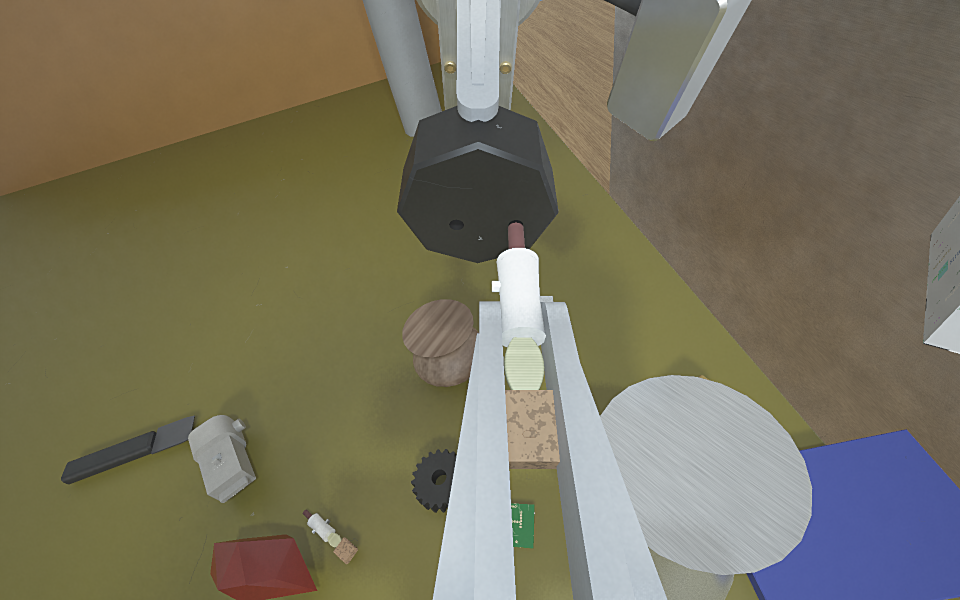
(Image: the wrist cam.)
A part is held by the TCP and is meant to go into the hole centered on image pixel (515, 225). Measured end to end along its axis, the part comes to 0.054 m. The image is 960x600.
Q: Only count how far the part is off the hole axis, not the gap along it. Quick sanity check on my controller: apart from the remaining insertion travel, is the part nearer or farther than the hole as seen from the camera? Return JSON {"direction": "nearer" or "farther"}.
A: {"direction": "nearer"}
